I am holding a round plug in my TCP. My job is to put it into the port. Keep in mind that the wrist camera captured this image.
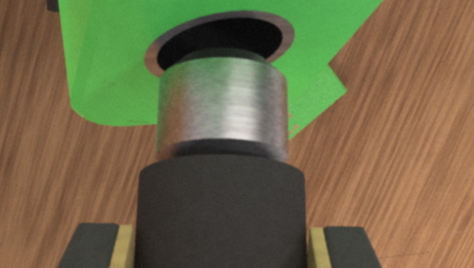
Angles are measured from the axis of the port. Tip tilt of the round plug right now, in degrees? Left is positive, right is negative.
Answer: -12°

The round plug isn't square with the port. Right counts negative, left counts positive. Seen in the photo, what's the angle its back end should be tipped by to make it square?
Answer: -12°

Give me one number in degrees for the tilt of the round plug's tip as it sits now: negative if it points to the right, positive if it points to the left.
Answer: -12°
